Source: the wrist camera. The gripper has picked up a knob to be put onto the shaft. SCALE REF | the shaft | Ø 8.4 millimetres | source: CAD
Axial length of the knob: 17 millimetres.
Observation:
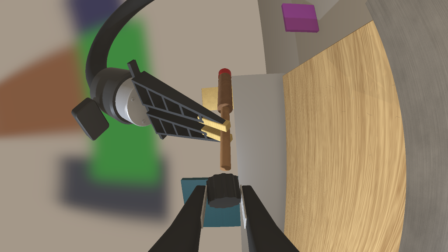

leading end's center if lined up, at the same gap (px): (225, 182)
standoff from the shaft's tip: 12 mm

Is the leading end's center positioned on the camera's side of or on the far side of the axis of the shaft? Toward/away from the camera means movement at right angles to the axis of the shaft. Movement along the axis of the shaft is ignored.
camera's side

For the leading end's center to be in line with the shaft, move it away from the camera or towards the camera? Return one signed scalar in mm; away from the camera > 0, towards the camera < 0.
+3
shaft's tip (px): (225, 168)

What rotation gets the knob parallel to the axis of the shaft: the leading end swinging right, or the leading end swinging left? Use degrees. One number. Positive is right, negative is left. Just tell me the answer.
+6

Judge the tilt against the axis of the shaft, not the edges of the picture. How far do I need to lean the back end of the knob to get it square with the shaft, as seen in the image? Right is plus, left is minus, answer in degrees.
-6°
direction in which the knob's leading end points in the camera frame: [-0.10, -0.73, 0.67]
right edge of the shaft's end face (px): (230, 168)
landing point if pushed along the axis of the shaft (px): (222, 166)

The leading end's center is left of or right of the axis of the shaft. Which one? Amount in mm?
2 mm left

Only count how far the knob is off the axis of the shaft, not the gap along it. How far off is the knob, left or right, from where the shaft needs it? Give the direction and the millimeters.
2 mm left
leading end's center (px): (222, 180)
